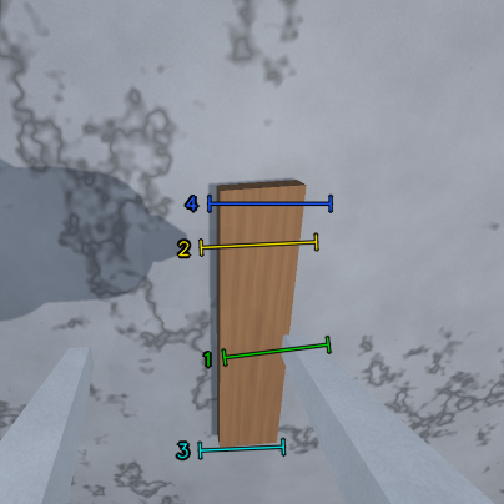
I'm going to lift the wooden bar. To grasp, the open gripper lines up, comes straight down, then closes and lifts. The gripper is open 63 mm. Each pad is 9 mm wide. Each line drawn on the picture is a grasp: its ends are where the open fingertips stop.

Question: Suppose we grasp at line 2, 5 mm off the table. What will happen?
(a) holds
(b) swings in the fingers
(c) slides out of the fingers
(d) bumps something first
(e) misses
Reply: a
